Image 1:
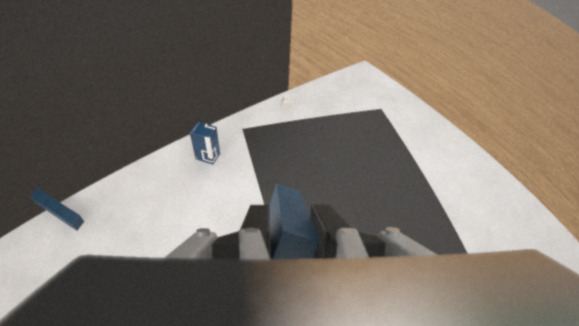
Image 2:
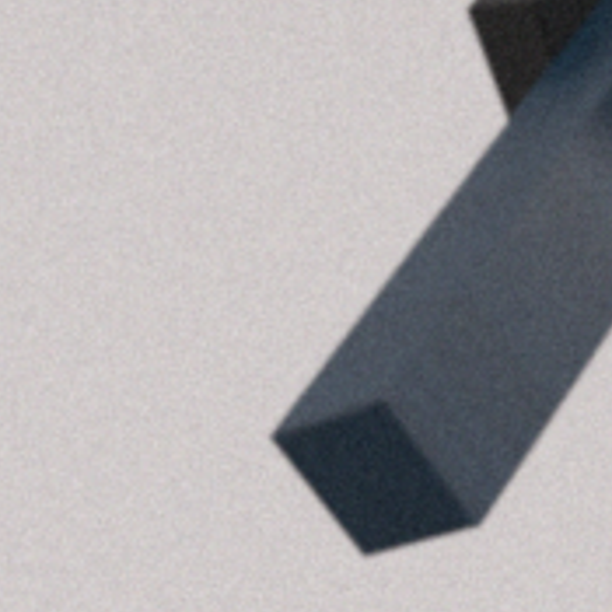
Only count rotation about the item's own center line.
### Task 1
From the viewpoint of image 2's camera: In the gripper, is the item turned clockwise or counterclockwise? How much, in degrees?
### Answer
Counterclockwise, 18 degrees

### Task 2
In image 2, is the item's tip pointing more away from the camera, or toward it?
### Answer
Toward

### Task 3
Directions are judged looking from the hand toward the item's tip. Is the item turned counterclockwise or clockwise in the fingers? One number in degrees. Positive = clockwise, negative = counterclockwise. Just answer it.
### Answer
18

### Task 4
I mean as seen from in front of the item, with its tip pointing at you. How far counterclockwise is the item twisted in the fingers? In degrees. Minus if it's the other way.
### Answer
18

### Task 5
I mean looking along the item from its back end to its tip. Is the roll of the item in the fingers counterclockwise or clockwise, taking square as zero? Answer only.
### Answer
Clockwise
